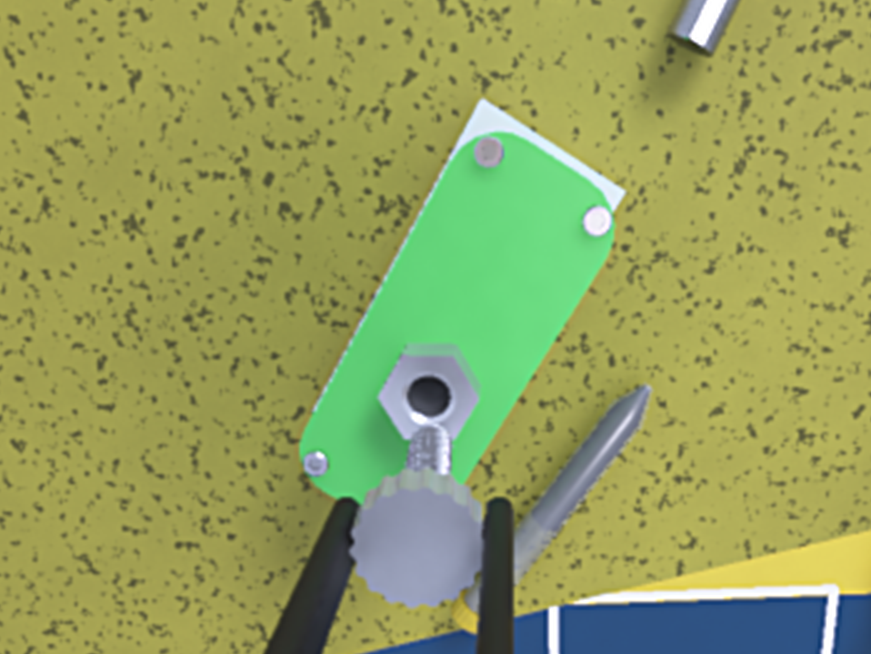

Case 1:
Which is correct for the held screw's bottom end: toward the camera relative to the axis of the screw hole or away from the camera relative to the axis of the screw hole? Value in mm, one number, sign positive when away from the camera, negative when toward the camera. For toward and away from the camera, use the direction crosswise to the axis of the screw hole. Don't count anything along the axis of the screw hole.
5.4

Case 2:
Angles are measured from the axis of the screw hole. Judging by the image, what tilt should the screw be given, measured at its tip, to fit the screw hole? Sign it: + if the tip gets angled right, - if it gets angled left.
3°

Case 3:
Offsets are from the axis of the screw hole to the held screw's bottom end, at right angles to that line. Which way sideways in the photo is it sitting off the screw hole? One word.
right

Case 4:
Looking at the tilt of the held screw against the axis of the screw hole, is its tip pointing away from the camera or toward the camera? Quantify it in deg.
away, 1°
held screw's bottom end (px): (431, 443)
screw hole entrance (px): (428, 398)
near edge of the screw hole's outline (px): (434, 377)
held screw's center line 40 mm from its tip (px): (419, 541)
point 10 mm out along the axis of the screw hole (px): (423, 414)
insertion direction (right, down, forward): [0.00, -0.37, 0.93]
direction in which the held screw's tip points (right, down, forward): [-0.05, -0.37, 0.93]
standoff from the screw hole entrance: 8.8 mm
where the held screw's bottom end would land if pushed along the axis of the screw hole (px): (435, 427)
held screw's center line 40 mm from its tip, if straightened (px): (406, 542)
